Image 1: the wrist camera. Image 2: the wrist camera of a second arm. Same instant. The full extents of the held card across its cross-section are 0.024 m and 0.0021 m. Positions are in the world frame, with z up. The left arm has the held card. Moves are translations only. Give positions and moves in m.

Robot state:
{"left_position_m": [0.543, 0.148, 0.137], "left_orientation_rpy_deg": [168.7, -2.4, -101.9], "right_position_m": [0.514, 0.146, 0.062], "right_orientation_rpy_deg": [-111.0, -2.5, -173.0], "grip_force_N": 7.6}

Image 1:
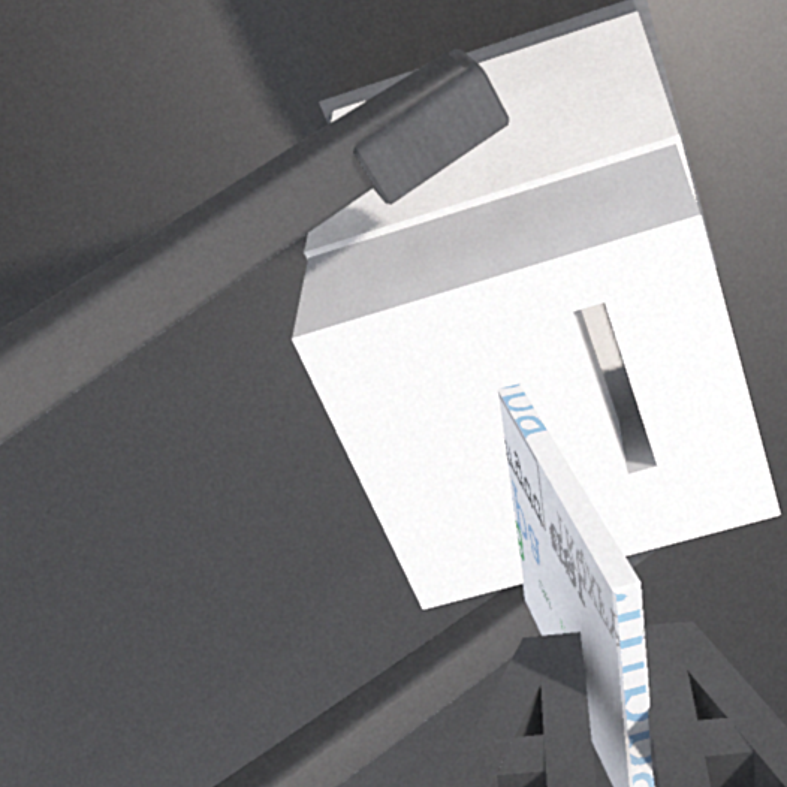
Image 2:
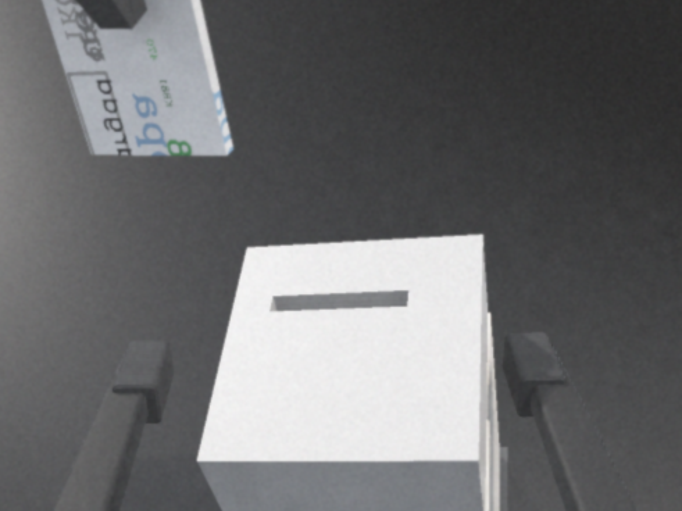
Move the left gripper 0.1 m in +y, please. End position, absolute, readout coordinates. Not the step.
[0.543, 0.248, 0.137]

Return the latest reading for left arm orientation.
[168.7, -2.4, -101.9]
